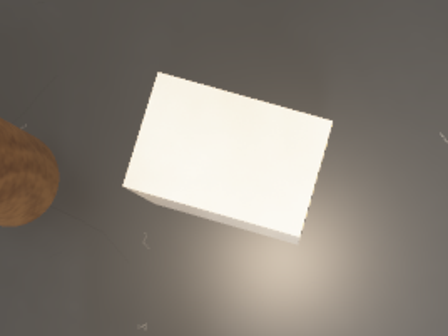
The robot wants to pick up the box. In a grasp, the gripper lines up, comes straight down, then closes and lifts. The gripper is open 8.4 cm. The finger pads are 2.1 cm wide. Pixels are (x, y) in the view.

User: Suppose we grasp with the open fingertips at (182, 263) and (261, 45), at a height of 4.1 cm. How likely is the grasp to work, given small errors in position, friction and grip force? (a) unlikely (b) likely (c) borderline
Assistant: c
